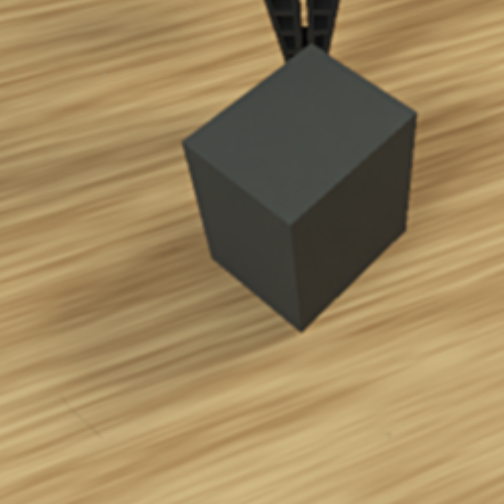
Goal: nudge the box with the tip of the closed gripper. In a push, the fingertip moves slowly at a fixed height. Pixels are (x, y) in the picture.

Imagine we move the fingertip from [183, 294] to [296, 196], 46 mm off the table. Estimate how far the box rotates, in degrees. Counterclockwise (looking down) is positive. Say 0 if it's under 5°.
0
